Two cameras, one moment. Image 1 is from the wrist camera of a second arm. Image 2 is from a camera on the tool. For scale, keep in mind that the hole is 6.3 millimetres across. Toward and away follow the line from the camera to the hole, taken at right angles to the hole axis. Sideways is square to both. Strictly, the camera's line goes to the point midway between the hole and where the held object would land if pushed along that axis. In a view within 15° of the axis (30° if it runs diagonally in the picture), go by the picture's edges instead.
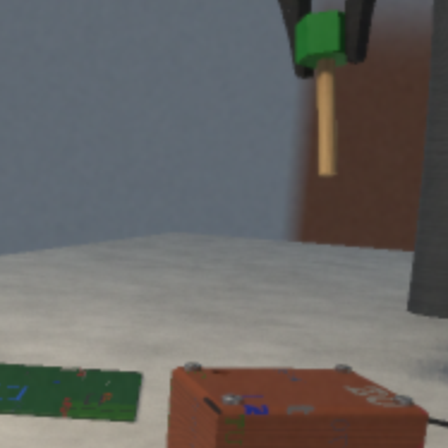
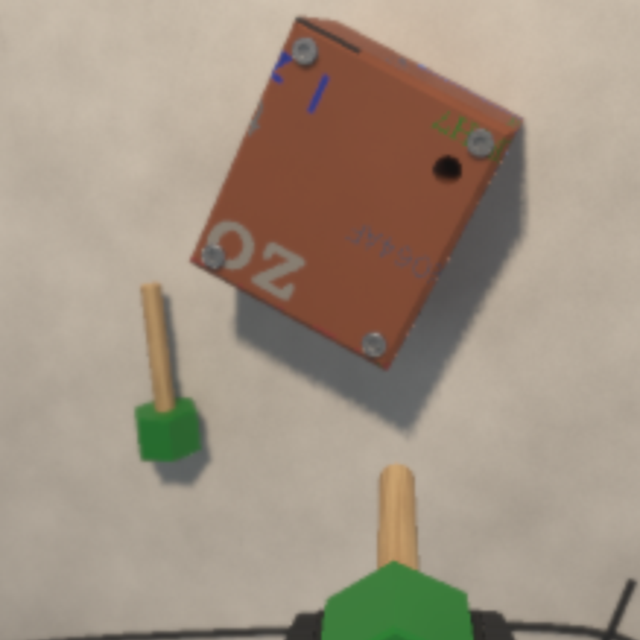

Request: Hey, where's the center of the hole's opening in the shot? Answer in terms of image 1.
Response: (221, 372)
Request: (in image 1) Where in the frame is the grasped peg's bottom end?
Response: (327, 174)
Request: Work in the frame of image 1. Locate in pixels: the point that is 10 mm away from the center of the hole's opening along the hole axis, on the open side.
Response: (223, 340)
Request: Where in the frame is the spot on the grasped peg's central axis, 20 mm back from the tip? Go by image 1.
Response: (326, 110)
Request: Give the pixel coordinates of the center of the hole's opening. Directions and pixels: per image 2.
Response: (447, 170)
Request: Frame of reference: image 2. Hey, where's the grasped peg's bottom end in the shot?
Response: (396, 479)
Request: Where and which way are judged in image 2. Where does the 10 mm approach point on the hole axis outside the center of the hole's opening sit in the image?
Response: (441, 176)
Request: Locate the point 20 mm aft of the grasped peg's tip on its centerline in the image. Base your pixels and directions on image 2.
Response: (397, 553)
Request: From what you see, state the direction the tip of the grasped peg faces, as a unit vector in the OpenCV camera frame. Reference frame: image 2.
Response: [0.02, -0.27, 0.96]
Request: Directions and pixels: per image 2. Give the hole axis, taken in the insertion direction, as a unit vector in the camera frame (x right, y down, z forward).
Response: [0.21, -0.23, 0.95]
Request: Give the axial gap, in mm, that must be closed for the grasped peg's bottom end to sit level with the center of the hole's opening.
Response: 61.3 mm
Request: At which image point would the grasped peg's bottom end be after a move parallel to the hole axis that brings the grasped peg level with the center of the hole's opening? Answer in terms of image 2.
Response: (447, 353)
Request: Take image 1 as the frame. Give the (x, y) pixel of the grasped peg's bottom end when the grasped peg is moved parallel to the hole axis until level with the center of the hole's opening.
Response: (307, 361)
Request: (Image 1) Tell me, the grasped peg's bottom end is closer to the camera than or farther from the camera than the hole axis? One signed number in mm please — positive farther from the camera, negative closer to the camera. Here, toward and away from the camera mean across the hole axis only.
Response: 30.2
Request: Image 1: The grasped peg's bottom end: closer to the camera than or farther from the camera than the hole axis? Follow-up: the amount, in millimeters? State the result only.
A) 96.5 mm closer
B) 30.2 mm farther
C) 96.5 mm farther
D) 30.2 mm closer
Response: B
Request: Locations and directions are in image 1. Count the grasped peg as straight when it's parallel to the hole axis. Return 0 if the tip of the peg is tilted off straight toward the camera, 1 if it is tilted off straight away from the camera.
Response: 0
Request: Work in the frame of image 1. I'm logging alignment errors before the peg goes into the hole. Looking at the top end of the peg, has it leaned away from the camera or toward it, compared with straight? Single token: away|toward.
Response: away
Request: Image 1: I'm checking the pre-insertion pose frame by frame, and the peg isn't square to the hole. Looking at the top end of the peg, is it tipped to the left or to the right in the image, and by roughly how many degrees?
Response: To the left, about 7°
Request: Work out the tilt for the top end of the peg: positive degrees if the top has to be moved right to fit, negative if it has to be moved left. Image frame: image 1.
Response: +7°
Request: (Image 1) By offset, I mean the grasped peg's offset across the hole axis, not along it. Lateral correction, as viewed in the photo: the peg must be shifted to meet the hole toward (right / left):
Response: Left
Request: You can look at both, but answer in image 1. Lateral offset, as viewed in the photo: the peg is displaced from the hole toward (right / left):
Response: Right
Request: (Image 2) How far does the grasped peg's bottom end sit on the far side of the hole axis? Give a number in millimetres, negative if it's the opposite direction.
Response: 35.9
